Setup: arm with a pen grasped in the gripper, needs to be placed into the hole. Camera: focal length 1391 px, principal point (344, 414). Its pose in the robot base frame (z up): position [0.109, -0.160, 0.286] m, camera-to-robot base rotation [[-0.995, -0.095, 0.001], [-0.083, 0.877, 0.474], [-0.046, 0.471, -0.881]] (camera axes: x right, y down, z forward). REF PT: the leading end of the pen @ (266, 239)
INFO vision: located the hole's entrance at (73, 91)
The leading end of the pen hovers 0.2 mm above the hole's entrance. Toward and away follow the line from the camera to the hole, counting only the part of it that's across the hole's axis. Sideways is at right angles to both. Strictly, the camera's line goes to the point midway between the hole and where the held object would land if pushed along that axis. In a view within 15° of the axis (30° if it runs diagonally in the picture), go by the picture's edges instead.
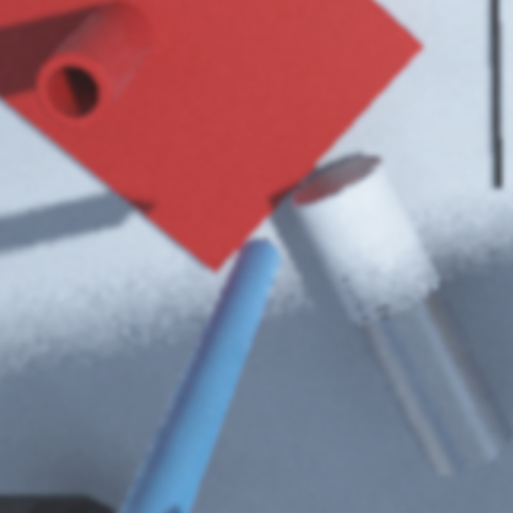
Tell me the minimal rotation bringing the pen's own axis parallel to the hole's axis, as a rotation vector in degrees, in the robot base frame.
[-2, -2, 0]
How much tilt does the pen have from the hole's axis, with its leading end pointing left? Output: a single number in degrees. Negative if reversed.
-2.9
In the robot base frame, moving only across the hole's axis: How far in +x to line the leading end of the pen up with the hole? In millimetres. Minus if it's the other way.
35.3
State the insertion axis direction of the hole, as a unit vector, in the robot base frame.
[0.00, 0.00, -1.00]
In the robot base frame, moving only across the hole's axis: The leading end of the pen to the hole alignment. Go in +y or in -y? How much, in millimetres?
-y, 23.9 mm
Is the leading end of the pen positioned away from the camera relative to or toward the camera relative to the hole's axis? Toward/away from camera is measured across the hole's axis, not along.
Away
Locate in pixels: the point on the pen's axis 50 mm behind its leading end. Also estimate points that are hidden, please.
(223, 345)
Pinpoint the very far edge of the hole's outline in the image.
(63, 114)
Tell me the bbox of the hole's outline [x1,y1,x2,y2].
[46, 64, 100, 118]
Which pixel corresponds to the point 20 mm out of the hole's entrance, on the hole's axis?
(46, 124)
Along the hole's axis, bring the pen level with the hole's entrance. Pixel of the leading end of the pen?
(266, 239)
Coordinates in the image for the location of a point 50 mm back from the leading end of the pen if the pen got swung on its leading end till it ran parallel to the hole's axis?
(235, 358)
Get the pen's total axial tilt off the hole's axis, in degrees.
3.2 deg
